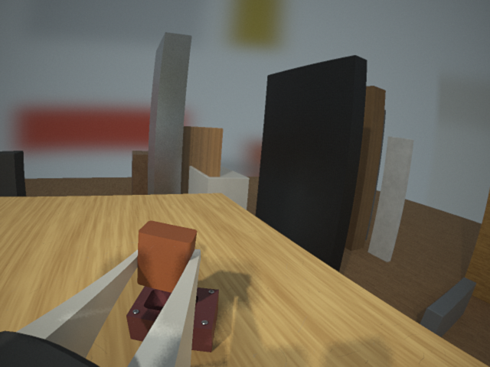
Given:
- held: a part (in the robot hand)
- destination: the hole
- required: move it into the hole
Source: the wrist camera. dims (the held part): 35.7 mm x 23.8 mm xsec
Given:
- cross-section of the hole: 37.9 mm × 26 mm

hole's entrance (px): (171, 301)
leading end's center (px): (164, 281)
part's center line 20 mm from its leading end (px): (166, 257)
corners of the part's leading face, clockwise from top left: (146, 267), (191, 278), (185, 295), (135, 283)
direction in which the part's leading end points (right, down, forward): [-0.18, 0.97, 0.19]
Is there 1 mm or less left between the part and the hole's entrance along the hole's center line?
no
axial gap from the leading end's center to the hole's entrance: 18 mm
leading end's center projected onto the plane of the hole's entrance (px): (166, 300)
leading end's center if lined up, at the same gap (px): (170, 282)
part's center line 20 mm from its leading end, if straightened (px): (163, 256)
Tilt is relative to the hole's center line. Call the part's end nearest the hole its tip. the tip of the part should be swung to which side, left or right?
right
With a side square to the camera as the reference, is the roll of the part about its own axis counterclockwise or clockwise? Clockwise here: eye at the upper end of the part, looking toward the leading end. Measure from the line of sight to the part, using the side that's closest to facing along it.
clockwise
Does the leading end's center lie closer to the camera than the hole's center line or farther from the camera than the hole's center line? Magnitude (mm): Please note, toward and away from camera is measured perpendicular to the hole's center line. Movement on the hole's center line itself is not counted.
1 mm farther
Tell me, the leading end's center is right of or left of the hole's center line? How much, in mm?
4 mm left
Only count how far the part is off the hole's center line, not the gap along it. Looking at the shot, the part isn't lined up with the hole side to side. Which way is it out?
Left
